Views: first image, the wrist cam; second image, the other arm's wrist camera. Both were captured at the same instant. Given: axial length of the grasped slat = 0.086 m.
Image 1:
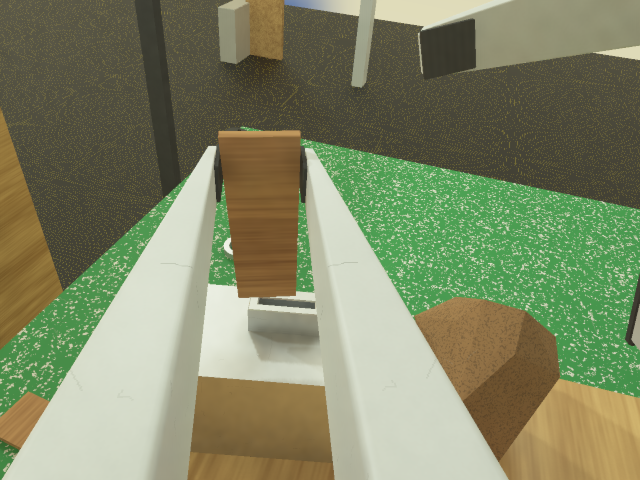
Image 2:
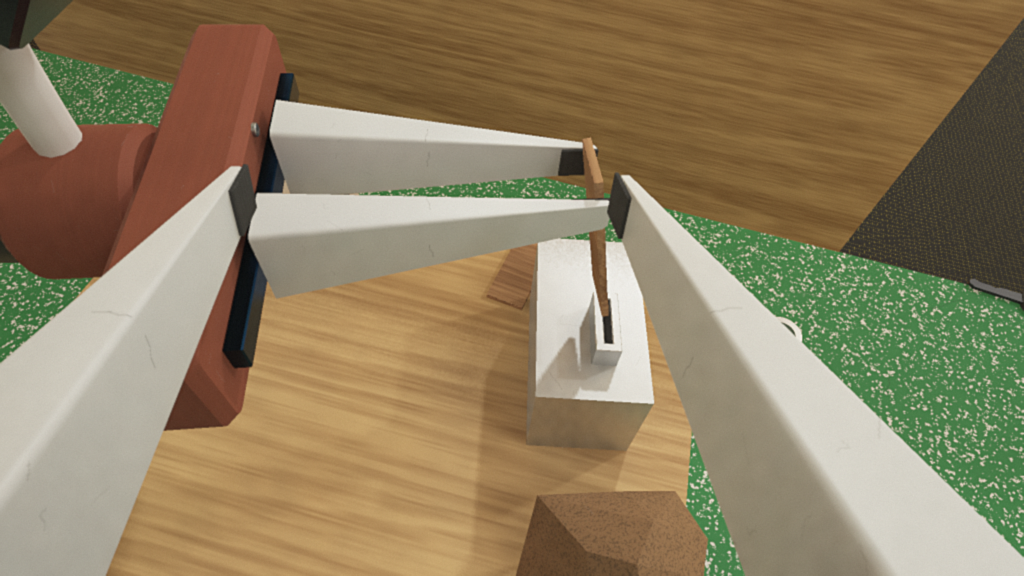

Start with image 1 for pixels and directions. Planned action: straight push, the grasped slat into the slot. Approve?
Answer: Not yet. Tilt the grasped slat's rear end 12° away from the viewer, pivoting on its tip. Twist it 8° clockwise, as seen from its rear end. Shift the grasped slat 8.8 mm to the right and 3.8 mm away from the viewer. Then push it straight in.
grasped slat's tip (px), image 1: (267, 294)
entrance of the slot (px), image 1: (287, 302)
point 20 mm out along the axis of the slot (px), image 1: (288, 269)
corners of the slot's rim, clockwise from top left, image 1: (259, 297), (315, 301), (314, 308), (258, 303)
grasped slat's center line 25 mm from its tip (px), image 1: (265, 258)
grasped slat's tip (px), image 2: (600, 295)
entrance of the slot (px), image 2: (607, 320)
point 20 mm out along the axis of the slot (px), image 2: (615, 296)
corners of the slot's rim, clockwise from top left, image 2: (601, 298), (610, 299), (613, 343), (604, 342)
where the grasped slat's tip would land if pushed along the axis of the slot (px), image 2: (597, 305)
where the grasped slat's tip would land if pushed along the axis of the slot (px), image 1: (267, 308)
